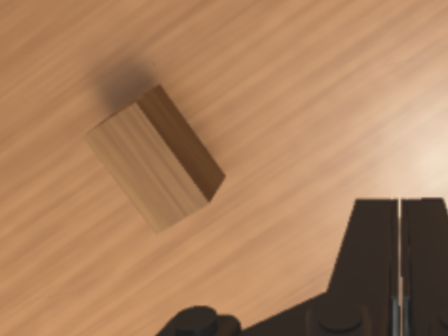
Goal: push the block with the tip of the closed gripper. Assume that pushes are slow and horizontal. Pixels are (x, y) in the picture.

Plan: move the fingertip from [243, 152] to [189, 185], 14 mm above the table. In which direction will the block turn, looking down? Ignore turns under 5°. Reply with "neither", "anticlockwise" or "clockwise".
clockwise
